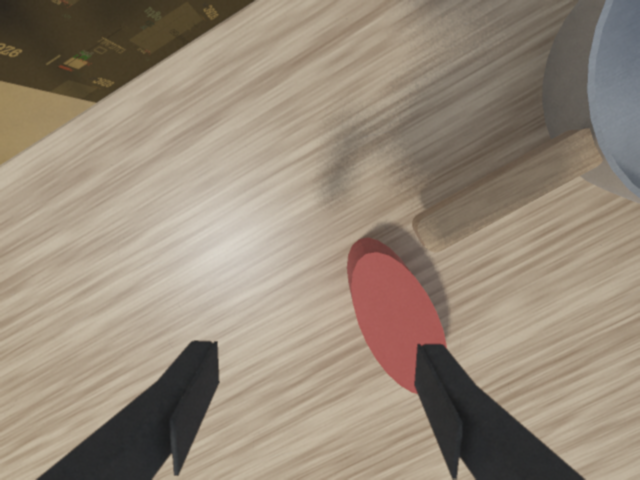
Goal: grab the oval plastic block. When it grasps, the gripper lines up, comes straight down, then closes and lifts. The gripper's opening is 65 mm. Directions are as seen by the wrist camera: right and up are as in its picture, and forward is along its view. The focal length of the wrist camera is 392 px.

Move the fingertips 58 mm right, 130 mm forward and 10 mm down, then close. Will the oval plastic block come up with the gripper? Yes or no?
No
